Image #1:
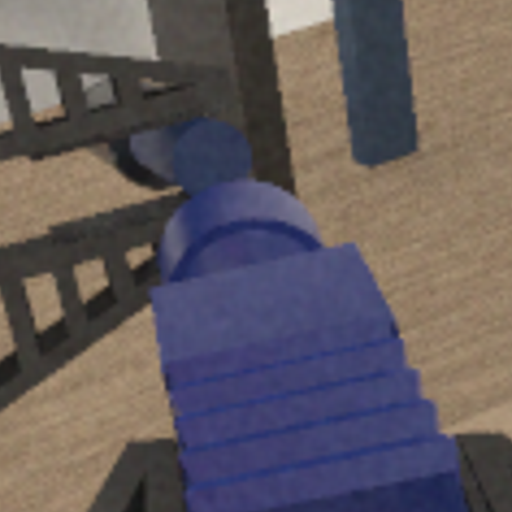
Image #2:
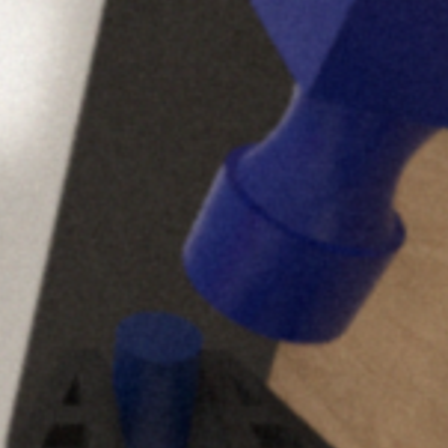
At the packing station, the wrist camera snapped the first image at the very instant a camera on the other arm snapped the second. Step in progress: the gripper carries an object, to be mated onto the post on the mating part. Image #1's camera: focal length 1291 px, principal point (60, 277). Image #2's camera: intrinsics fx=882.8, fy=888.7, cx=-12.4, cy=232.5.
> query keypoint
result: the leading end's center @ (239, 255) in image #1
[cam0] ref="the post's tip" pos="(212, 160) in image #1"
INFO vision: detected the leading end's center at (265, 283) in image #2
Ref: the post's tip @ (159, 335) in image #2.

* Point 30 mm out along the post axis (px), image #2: (183, 128)
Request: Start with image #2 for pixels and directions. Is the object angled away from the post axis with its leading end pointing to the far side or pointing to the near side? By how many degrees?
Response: Far side, 3°
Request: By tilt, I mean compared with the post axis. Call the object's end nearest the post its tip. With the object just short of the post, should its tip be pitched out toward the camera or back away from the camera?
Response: Out toward the camera
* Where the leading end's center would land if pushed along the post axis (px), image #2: (255, 339)
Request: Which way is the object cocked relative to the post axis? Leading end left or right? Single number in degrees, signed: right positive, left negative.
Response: -15
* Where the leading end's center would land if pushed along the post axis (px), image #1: (227, 246)
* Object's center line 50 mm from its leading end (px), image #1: (297, 445)
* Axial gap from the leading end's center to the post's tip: 8.8 mm
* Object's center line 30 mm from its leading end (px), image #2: (378, 79)
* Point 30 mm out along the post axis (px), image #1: (256, 179)
